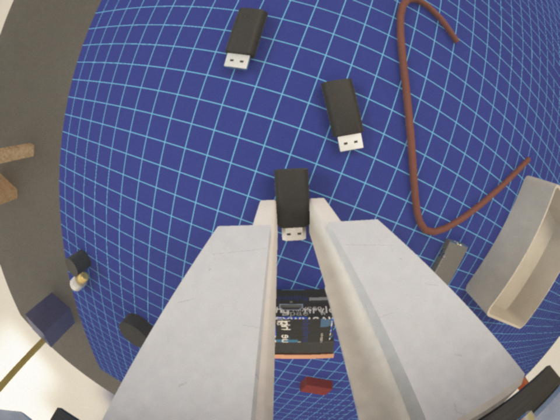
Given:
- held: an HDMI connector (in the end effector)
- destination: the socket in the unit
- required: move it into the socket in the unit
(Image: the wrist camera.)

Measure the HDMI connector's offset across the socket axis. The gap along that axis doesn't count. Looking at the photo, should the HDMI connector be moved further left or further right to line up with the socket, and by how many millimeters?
Further left, 3 mm
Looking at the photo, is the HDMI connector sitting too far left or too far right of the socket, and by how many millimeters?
Too far right, 3 mm
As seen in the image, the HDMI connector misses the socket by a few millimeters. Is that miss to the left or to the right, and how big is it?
To the right, 3 mm
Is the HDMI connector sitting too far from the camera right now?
Yes
